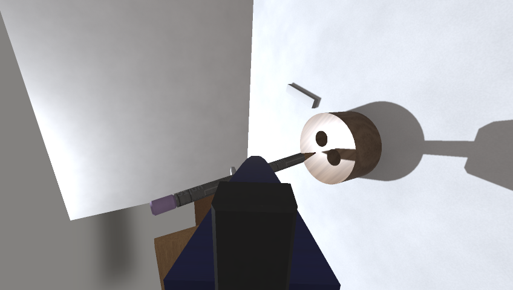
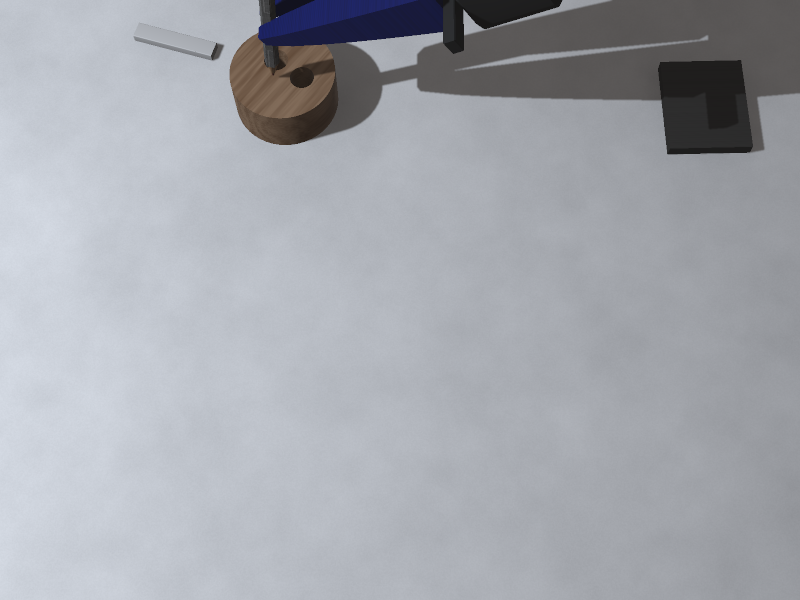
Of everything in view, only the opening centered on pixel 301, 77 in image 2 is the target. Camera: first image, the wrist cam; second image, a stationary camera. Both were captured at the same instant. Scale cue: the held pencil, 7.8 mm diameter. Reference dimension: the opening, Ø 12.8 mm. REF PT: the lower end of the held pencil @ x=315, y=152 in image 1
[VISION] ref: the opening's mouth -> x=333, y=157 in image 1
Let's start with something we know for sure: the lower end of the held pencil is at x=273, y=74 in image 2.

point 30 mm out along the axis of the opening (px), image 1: x=302, y=164
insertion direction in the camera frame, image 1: [0.88, -0.12, 0.46]
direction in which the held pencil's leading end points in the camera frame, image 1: [0.85, -0.22, 0.49]
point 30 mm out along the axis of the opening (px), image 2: x=296, y=45
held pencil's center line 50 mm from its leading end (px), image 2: x=269, y=28
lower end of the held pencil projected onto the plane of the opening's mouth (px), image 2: x=274, y=78
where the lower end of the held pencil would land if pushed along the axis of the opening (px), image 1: x=318, y=152
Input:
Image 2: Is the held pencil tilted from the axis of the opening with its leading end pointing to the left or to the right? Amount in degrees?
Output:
left, 3 deg
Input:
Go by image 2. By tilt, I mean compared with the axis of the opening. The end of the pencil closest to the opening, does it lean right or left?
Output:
It leans left.
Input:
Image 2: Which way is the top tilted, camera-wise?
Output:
Toward the camera.
